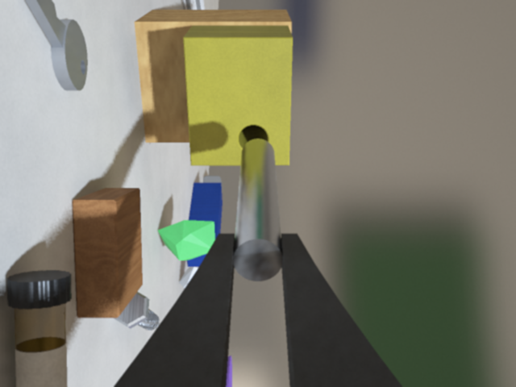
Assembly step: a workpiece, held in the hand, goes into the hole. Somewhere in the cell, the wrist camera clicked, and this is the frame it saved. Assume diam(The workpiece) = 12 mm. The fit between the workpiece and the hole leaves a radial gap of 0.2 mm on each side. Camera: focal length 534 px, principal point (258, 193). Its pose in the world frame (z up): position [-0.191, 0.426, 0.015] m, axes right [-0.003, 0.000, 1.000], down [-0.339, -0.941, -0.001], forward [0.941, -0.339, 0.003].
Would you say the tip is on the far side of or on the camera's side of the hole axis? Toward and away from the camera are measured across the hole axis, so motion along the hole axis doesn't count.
Camera's side

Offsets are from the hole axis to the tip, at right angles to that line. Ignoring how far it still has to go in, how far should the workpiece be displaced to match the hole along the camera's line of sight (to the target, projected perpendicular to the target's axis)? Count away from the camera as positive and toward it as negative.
+4.9 mm

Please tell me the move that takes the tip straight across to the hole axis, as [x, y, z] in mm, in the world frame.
[0.5, -4.9, -1.9]

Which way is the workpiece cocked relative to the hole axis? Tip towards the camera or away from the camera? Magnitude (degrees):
0°

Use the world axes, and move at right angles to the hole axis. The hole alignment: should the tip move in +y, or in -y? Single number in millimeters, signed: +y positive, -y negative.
-4.9

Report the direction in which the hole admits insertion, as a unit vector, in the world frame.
[1.00, 0.10, 0.00]

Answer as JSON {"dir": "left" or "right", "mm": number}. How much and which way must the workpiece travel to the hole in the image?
{"dir": "left", "mm": 1.8}

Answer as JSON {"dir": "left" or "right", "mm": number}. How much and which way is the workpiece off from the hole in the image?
{"dir": "right", "mm": 1.8}

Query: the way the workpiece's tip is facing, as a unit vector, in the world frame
[1.00, 0.10, 0.00]

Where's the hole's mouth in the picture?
(253, 139)

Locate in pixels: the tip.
(258, 154)

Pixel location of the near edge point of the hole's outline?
(253, 125)

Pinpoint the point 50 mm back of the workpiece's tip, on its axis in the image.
(258, 220)

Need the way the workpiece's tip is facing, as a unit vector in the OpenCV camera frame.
[0.00, -0.43, 0.90]

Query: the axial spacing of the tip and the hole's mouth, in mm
30.0 mm

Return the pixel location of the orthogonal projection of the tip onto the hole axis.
(252, 167)

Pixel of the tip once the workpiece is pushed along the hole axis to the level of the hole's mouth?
(257, 128)

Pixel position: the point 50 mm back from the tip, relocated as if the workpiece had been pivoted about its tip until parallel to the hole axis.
(258, 220)
